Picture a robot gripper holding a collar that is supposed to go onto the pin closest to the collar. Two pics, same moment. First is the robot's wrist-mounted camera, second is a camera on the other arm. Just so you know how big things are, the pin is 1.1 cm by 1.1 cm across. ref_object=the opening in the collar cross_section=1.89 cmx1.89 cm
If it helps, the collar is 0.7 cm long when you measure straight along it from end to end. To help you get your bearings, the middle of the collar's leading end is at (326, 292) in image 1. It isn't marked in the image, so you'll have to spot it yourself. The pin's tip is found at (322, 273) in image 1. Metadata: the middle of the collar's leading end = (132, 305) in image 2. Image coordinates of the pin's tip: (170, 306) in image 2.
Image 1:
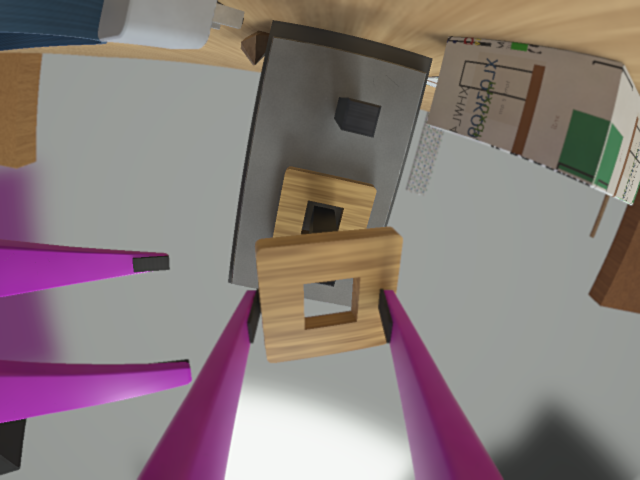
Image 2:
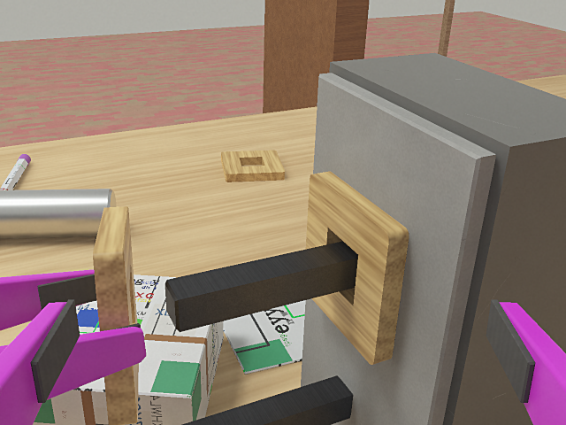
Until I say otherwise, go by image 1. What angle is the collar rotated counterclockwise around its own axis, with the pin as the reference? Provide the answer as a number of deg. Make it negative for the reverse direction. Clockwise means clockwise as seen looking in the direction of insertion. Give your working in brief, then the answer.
Across its leading end, its midline runs from (259, 301) to (388, 284)
Matched to the pin, that would run from (260, 288) to (385, 295)
So it's rolled about 12° counterclockwise
=> +12
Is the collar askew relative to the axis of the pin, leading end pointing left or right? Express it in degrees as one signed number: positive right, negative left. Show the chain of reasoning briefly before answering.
Leading end at (326, 292)
10 mm back along its center line: (334, 309)
If it were straight, that would be at (327, 308)
The difference has a component of 7.2 px right
At about 3.07 px/mm, that's 7.2 / 3.07 = 2.3 mm
Its back end leans asin(2.3 / 10) = 13° that way, so its leading end points left
=> -13
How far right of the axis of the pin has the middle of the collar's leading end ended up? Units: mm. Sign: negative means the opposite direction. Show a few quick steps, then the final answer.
Leading end at (326, 292), pin at (322, 273)
Gap along the axis ≈ 10.2 mm
Pushed straight on, it lands at (326, 278)
Its miss has a component of 3.2 px right
Scale that way ≈ 2.69 px/mm
Offset = 3.2 / 2.69 = 1.2 mm
=> +1.2
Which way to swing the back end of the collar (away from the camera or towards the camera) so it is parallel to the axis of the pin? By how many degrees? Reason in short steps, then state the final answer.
Leading end at (326, 292)
10 mm back along its center line: (334, 309)
If it were straight, that would be at (327, 308)
The difference has a component of 1.5 px away from the camera
At about 2.53 px/mm, that's 1.5 / 2.53 = 0.6 mm
Its back end leans asin(0.6 / 10) = 3° that way, so its leading end points towards the camera
=> Towards, 3 deg
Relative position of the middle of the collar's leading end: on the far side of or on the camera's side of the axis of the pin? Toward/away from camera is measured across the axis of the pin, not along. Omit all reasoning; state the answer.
Far side
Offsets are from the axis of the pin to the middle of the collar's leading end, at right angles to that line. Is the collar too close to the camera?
No.
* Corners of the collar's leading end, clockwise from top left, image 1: (254, 238), (394, 225), (382, 332), (265, 350)
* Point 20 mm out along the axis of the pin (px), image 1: (323, 302)
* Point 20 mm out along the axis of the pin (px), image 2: (99, 323)
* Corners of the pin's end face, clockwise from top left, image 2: (164, 284), (174, 301), (176, 329), (166, 310)
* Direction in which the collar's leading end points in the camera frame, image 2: [0.98, -0.06, 0.20]
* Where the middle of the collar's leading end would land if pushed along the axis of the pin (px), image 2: (168, 297)
